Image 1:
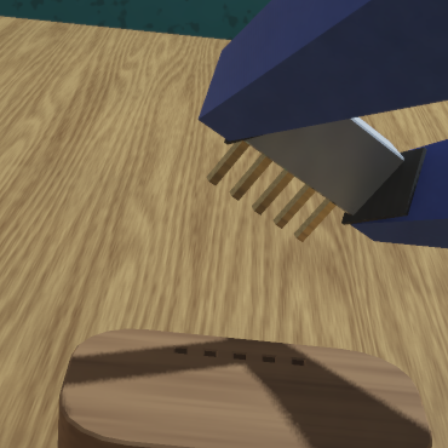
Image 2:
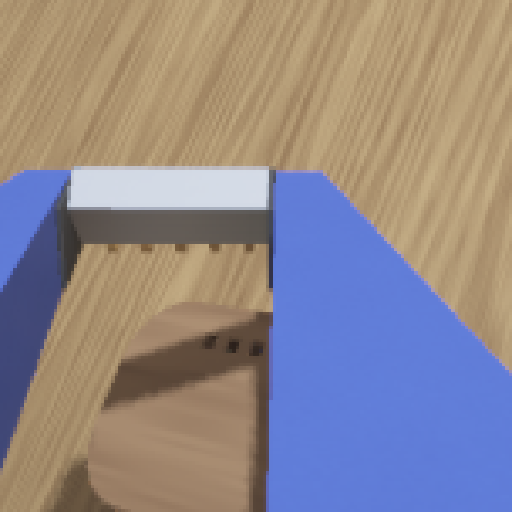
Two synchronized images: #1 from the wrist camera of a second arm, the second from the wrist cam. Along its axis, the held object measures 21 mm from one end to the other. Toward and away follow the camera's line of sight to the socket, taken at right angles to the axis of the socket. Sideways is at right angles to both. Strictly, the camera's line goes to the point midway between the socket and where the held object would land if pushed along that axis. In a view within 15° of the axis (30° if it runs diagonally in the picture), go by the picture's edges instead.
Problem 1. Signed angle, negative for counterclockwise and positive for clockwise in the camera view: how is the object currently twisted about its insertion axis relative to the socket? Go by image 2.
-20°
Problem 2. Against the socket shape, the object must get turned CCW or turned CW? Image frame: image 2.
CW
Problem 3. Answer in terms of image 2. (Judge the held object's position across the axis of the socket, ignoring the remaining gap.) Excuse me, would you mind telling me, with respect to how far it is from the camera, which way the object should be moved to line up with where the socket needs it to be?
Nearer the camera
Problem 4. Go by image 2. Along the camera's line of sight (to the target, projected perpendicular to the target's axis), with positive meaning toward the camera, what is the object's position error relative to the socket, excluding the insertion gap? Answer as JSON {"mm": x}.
{"mm": -2.3}
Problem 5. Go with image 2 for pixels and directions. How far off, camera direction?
2.3 mm too far from the camera.
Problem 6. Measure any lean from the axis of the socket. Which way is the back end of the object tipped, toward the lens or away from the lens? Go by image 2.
Toward the lens
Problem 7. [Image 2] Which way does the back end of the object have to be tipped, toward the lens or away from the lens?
Away from the lens
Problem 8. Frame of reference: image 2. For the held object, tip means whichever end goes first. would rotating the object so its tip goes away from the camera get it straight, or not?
no
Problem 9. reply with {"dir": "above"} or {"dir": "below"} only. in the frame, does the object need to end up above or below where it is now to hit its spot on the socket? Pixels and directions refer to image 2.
{"dir": "below"}
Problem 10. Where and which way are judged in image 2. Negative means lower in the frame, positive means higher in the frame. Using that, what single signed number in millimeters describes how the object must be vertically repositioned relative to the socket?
-5.4 mm
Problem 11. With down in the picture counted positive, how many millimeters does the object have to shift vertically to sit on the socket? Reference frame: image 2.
5.4 mm
